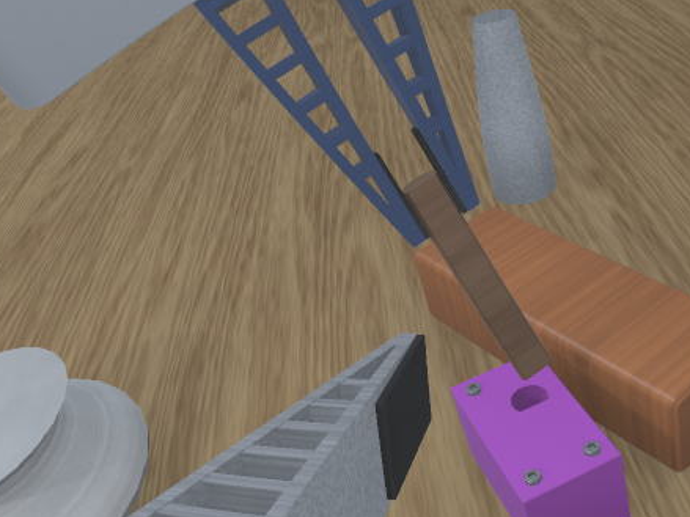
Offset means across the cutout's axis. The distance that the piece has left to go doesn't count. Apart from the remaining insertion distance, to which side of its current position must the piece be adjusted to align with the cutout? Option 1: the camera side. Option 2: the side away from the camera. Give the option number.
1
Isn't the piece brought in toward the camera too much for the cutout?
No
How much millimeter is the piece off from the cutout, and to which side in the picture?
3 mm to the right
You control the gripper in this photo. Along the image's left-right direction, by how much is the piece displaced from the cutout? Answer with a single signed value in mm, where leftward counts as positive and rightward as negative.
-3 mm
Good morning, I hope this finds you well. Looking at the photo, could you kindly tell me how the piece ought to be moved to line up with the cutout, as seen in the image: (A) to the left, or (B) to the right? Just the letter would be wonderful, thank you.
A
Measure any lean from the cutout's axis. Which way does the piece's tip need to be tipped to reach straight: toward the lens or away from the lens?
Away from the lens, by 10°.
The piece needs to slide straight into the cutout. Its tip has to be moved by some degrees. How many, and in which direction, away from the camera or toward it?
10 degrees, away from the camera.
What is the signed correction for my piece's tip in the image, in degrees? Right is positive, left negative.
-17°
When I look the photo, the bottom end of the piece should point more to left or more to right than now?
left
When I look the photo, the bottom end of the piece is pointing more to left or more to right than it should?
right
